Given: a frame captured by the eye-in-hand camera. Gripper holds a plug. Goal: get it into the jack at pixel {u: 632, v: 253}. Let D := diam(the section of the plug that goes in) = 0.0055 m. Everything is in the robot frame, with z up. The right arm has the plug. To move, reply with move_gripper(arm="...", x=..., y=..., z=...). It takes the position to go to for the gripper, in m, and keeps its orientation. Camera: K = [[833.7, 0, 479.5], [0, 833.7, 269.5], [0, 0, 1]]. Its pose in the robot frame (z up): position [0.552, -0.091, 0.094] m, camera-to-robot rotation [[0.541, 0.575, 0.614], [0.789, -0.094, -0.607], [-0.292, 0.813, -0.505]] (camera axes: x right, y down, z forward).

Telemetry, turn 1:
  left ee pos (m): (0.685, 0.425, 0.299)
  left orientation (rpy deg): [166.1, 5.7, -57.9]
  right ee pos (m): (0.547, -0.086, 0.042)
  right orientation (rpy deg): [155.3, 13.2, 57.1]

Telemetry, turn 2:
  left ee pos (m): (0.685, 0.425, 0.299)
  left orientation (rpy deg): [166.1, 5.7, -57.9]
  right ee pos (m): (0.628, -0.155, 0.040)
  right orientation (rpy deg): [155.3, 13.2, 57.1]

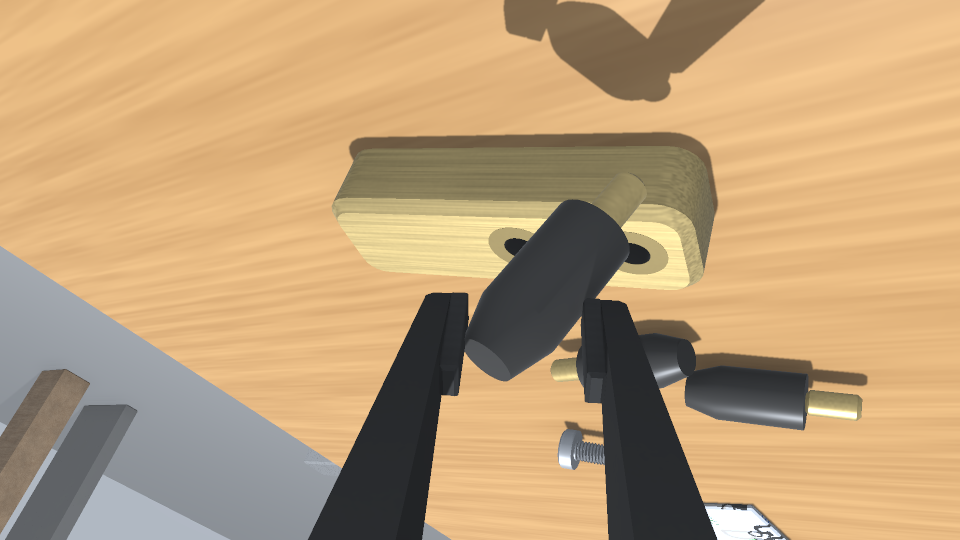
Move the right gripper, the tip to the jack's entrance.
move_gripper(arm="right", x=0.645, y=-0.164, z=0.039)

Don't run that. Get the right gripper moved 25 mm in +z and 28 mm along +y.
move_gripper(arm="right", x=0.628, y=-0.127, z=0.065)
